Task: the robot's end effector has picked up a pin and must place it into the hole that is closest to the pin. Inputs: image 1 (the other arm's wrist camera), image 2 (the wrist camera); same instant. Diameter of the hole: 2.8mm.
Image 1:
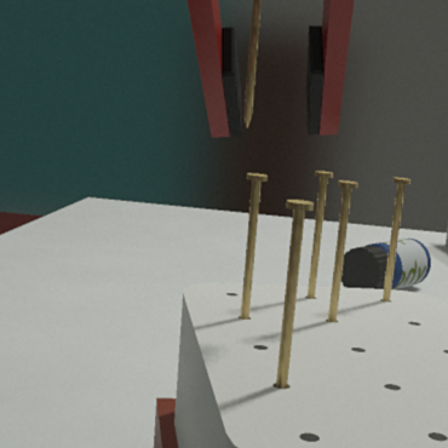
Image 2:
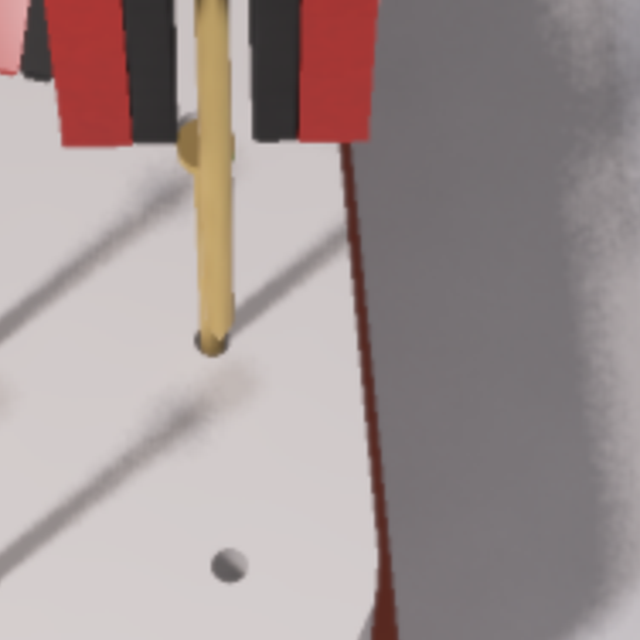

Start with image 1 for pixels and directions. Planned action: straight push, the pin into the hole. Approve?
Yes. It's lined up and straight, so push it straight in.
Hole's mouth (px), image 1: (231, 294)
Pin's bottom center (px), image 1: (246, 127)
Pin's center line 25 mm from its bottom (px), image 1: (256, 4)
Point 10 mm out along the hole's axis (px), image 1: (235, 250)
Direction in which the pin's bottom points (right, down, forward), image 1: [-0.10, 0.97, 0.24]
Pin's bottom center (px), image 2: (220, 338)
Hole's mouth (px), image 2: (229, 565)
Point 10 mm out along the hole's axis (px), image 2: (228, 511)
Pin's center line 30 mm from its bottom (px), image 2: (213, 76)
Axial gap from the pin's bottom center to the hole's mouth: 37 mm
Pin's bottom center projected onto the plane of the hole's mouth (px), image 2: (226, 565)
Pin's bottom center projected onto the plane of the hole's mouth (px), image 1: (233, 294)
